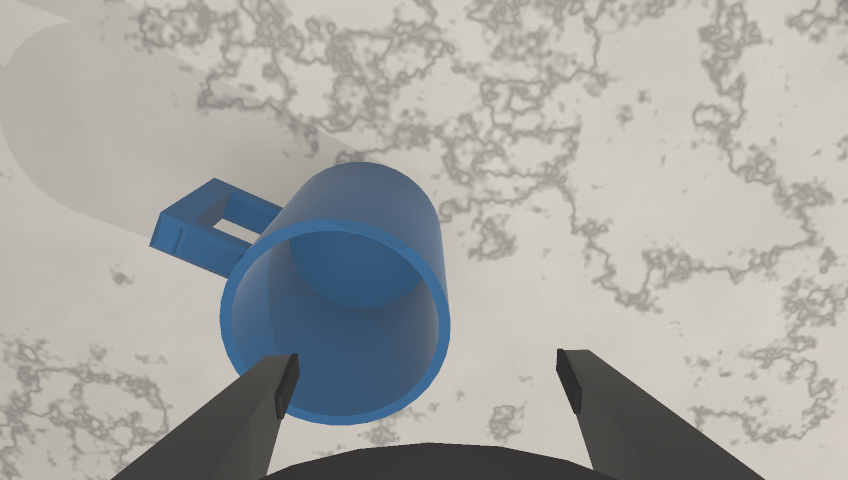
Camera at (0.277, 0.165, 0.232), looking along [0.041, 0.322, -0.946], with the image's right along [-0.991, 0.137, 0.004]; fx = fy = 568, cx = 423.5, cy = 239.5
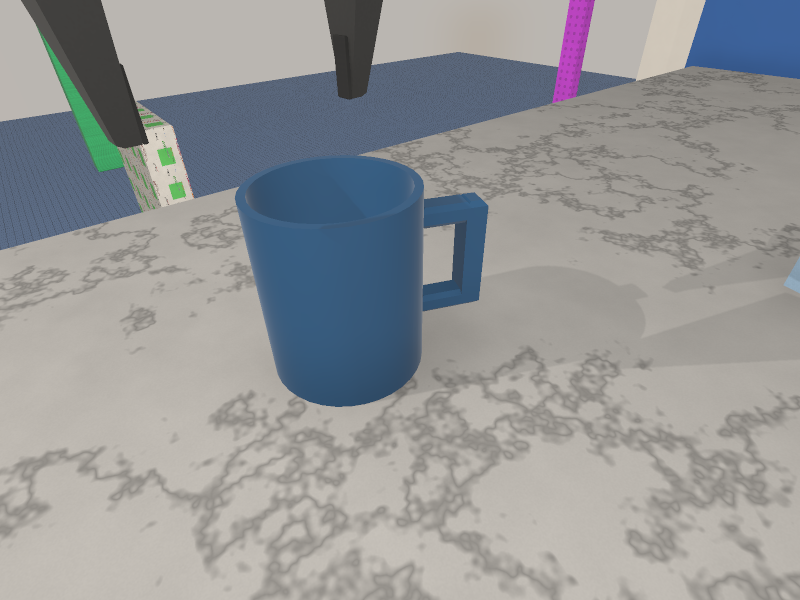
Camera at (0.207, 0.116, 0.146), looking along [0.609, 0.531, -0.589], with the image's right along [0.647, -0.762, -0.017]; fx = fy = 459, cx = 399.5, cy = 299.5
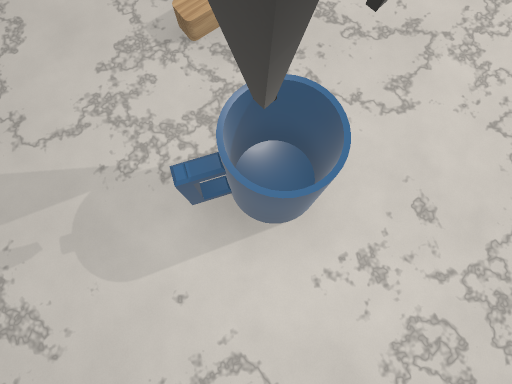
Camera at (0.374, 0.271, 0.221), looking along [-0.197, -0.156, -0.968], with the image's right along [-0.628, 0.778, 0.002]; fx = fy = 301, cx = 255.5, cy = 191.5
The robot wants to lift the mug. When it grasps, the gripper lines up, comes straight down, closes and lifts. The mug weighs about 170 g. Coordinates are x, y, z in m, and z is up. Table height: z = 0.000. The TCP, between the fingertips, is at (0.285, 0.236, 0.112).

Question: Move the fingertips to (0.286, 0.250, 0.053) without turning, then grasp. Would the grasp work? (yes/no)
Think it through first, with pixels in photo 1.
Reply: Open fingertips: (340, 307) and (519, 304)
Their height above the table: 0.053 m
Way in: clear.
The fingers overlap it by 0.028 m from their tips.
Width at the pads: 0.005 m
Once gripped, the pads press on it head-on.
Weight: about 170 g
Center of mass: (337, 263), 0.038 m horizontally from the middle of where it's gripped
The pads can hold that.
Answer: yes

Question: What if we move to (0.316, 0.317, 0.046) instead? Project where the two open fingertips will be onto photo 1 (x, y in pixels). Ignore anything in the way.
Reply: (297, 461) and (453, 458)

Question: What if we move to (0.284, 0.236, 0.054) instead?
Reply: (336, 272) and (519, 268)

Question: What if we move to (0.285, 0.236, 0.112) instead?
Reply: (298, 364) and (556, 359)

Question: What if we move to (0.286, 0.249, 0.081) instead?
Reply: (326, 346) and (533, 342)
